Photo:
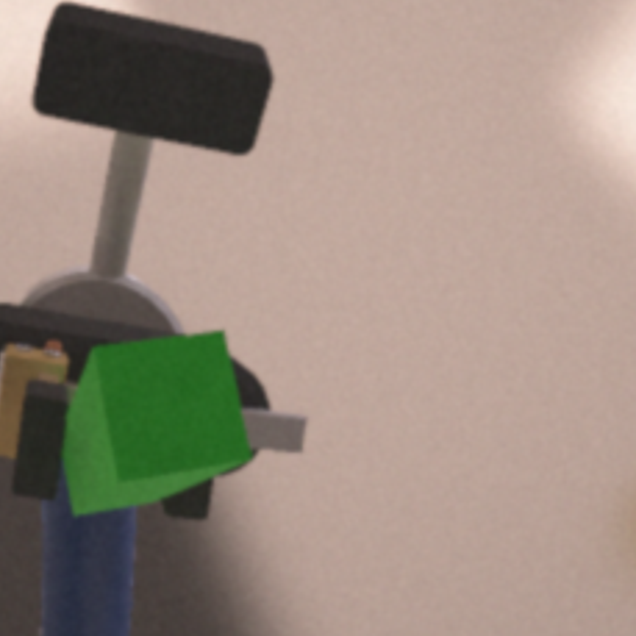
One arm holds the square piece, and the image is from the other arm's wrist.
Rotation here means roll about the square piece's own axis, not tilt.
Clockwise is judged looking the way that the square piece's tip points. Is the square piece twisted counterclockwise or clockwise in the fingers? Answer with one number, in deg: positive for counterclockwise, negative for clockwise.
-17

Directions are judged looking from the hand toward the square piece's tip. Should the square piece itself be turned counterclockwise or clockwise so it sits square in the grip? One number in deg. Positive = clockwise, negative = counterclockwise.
-17

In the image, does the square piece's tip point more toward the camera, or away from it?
Toward

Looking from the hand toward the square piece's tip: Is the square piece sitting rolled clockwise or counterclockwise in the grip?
Clockwise

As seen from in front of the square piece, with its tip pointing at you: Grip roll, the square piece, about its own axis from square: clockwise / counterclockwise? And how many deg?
Counterclockwise, 17 degrees
